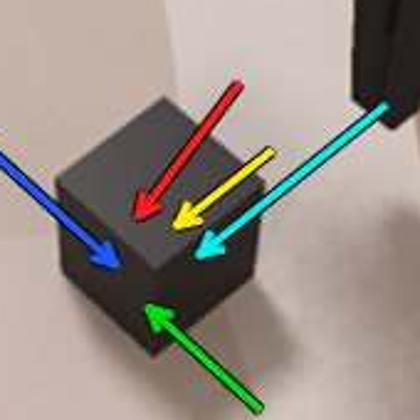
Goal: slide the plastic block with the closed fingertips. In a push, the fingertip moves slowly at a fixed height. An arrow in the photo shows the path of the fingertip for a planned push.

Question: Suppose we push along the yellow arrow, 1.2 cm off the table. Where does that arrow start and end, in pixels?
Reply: From (270, 152) to (177, 224)

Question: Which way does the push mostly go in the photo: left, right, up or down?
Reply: left

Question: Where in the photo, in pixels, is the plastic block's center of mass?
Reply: (158, 228)

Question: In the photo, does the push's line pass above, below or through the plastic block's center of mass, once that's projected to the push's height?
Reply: Through it

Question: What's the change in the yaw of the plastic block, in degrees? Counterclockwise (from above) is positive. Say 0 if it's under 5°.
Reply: 0
